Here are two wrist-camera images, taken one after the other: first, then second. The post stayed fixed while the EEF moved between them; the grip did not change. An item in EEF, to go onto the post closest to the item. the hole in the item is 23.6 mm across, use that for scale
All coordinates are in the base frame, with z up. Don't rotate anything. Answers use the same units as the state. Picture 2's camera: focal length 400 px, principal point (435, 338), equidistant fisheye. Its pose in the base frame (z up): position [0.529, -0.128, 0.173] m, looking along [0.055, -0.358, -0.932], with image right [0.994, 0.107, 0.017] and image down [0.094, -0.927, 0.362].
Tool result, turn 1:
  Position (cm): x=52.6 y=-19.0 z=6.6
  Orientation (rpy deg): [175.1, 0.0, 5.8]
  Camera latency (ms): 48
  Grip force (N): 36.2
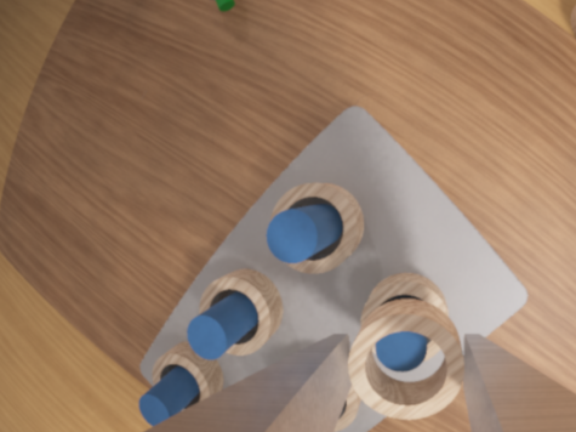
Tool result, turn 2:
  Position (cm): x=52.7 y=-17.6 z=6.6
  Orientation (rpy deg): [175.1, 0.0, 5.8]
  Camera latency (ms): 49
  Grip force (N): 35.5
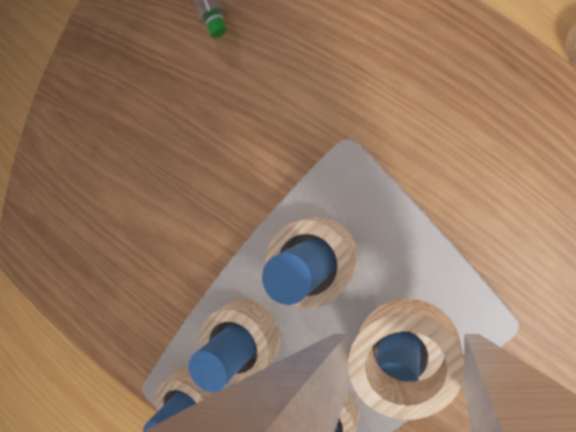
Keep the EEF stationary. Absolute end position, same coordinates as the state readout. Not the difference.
x=52.7 y=-17.6 z=6.6
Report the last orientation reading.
[175.1, 0.0, 5.8]
